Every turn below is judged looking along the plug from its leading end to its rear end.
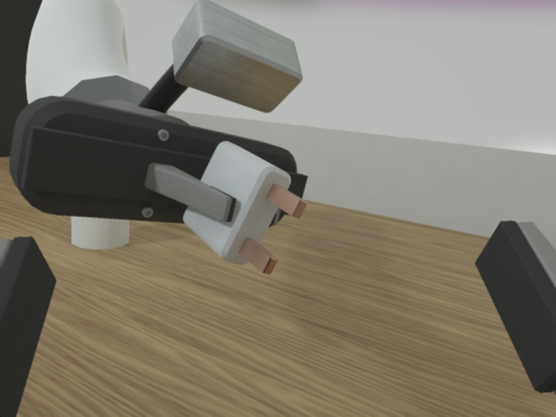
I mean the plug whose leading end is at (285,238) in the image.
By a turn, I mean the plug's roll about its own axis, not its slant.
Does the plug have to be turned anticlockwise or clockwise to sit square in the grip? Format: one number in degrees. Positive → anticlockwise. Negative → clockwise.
12
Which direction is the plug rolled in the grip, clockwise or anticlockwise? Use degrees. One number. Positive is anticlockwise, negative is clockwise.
-12
